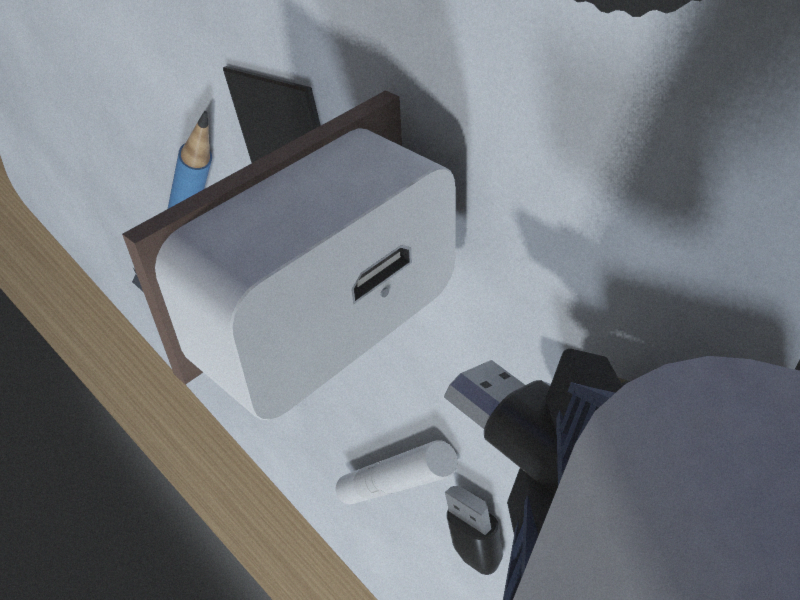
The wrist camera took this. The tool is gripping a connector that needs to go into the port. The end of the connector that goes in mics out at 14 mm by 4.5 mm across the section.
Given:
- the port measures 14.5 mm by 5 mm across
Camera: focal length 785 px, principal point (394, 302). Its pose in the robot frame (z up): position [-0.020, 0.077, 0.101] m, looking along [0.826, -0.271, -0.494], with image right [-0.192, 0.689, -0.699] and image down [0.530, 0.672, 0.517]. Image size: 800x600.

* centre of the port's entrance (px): (382, 271)
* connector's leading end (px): (470, 375)
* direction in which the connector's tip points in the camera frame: [-0.72, -0.54, 0.45]
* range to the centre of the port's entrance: 14.5 cm
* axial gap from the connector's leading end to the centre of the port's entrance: 25 mm
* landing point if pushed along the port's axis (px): (368, 308)
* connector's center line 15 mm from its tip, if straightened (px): (542, 422)
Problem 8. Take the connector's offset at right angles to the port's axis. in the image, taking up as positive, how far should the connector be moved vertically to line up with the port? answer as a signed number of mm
+7 mm
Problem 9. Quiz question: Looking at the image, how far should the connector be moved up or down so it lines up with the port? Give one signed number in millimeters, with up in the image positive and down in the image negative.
+7 mm
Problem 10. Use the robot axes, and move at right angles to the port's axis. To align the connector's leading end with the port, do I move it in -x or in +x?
-x
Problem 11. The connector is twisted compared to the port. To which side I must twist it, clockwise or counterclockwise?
Counterclockwise
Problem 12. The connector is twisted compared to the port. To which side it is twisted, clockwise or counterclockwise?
Clockwise
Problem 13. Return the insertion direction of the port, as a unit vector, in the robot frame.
[0.34, -0.94, 0.00]
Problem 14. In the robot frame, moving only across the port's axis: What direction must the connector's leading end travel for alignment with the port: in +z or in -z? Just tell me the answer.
-z
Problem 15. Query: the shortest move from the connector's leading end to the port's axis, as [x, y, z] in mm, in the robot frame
[-6.2, -2.2, -4.3]
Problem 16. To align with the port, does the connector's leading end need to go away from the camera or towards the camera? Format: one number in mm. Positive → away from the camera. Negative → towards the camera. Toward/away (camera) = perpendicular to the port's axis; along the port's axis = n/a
-3
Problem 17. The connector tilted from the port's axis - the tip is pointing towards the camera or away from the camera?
towards
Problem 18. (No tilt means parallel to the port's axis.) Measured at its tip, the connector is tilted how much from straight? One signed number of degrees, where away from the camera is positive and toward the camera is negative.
-6°
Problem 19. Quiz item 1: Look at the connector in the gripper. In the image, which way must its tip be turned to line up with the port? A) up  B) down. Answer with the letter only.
B
